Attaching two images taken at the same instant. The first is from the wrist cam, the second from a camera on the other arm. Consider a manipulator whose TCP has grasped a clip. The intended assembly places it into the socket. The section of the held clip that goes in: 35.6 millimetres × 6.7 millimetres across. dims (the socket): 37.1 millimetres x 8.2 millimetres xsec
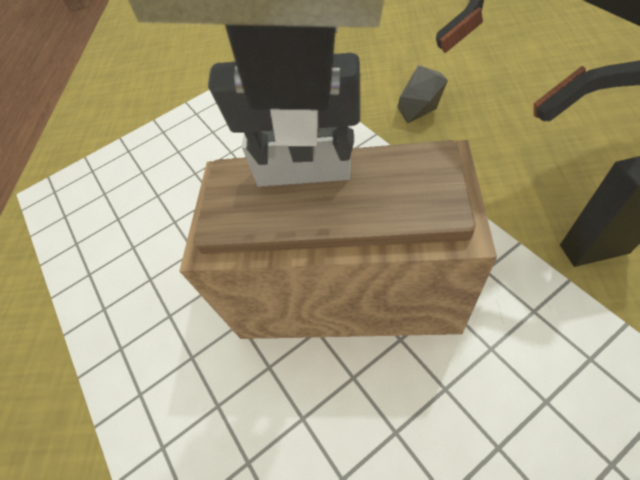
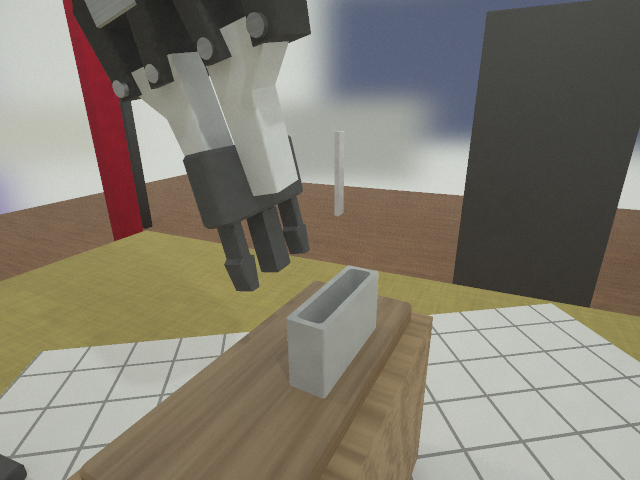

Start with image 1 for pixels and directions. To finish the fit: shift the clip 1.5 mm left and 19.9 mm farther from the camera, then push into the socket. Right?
Not yet. Tilt the clip's rear end 13 degrees farther from the camera, pivoting on its leading end. Then make that move, and push it straight in.
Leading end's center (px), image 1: (303, 154)
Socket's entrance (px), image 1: (293, 132)
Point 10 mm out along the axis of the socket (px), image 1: (288, 112)
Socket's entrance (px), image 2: (338, 292)
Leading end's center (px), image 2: (276, 268)
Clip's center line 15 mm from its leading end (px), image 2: (264, 223)
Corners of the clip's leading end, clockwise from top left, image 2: (235, 291), (294, 250), (310, 249), (252, 291)
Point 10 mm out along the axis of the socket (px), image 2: (338, 262)
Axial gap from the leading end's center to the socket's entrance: 6.6 mm
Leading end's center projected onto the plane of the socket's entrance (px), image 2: (277, 286)
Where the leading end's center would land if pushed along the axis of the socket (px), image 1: (306, 167)
